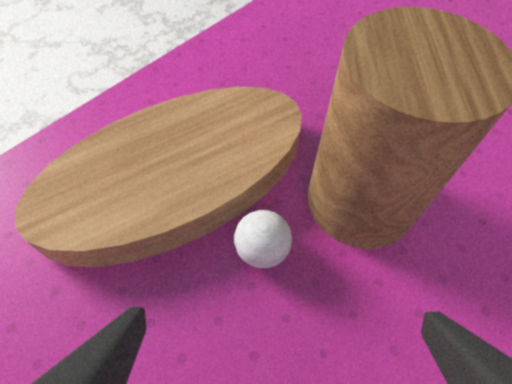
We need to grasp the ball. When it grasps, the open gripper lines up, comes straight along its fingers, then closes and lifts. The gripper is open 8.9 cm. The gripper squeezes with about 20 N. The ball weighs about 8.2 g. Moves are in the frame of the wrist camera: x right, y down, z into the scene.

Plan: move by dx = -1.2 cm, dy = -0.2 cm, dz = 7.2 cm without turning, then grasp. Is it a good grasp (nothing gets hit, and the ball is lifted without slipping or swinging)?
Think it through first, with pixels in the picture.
Open fingertips: [164, 268] and [337, 270]
Their height above the table: 0.8 cm
Way in: clear.
The fingers overlap it by 0.5 cm from their tips.
They only catch its edge, so the first finger pushes it aside.
Answer: No.

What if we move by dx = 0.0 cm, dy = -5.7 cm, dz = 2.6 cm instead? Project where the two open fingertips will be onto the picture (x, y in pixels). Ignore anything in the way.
[165, 150] and [392, 153]

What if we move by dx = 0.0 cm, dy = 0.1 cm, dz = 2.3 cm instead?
[163, 300] and [395, 304]
